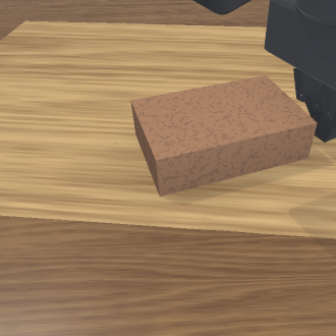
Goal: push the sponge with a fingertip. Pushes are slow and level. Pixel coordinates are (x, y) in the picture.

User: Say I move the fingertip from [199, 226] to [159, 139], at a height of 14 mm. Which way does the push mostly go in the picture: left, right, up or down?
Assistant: up

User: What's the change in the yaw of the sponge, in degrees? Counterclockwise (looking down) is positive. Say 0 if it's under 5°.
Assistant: -36
